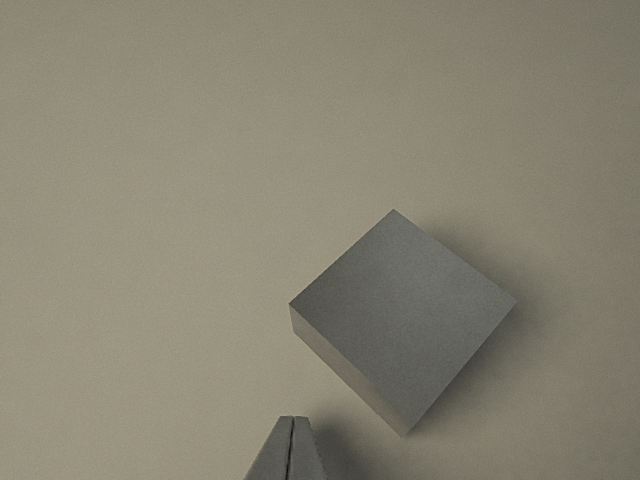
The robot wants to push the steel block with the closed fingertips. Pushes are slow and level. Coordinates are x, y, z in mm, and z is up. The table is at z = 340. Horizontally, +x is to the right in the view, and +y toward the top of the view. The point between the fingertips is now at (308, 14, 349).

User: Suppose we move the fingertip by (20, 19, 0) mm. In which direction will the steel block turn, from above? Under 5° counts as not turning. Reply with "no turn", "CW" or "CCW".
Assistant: no turn

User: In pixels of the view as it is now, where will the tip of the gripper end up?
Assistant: (360, 359)

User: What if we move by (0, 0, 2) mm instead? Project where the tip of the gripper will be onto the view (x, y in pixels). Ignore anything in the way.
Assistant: (293, 425)

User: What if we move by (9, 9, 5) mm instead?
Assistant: (325, 389)

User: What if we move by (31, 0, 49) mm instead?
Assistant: (435, 384)
